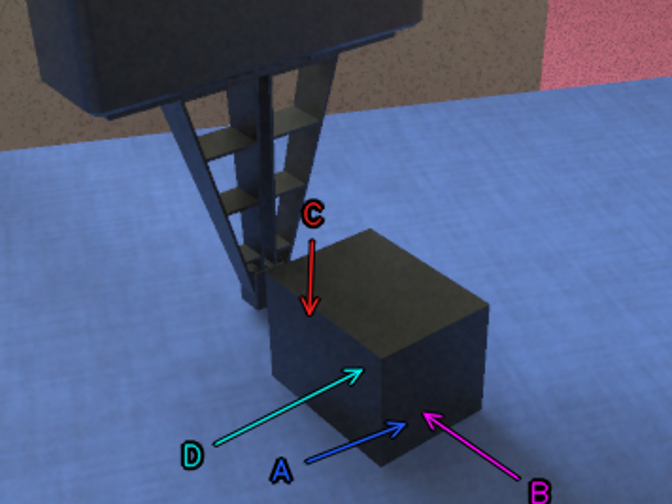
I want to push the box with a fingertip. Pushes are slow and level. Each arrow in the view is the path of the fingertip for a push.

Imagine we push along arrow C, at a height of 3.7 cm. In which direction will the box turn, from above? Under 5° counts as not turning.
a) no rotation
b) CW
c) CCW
c
